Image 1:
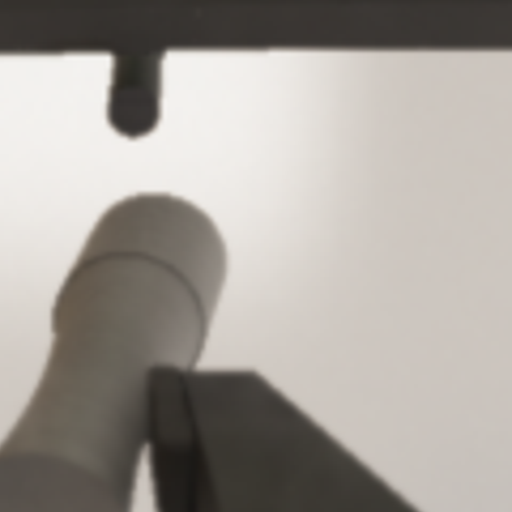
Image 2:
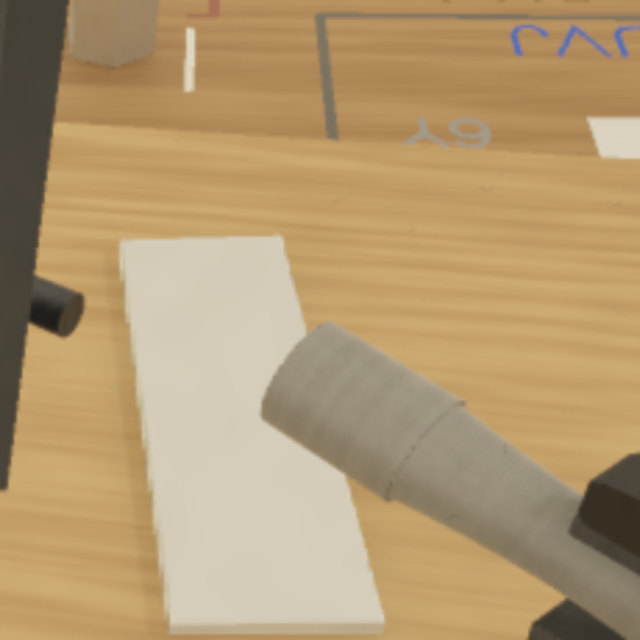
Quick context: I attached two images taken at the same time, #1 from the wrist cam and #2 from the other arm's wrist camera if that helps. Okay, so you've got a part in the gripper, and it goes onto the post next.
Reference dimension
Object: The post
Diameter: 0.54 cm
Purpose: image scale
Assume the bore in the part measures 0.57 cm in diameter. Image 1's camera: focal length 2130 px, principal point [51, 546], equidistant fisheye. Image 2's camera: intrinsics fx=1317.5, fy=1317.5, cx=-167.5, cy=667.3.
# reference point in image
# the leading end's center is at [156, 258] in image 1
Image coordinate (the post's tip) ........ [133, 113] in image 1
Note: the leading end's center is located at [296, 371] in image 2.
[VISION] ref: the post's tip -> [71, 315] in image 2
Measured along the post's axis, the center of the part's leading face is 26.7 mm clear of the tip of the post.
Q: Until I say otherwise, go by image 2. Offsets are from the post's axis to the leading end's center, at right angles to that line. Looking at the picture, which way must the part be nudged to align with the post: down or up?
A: Down

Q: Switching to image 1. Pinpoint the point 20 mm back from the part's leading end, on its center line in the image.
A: [120, 344]

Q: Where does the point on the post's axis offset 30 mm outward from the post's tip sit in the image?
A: [120, 250]

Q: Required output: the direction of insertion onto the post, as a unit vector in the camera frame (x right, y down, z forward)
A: [0.07, -0.55, 0.83]

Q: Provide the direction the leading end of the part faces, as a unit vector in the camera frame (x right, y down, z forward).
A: [0.18, -0.44, 0.88]

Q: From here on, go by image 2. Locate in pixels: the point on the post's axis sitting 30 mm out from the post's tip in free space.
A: [308, 415]

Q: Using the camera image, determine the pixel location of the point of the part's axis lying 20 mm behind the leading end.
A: [460, 475]

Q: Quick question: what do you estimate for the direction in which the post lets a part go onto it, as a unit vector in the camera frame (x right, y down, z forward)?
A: [-0.75, -0.47, 0.46]

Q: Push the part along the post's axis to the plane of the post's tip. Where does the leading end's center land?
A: [84, 285]

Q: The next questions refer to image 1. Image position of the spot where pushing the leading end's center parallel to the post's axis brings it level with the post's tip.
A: [163, 136]

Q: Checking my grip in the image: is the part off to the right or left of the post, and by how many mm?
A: Right, 3 mm

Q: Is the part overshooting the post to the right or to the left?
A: right
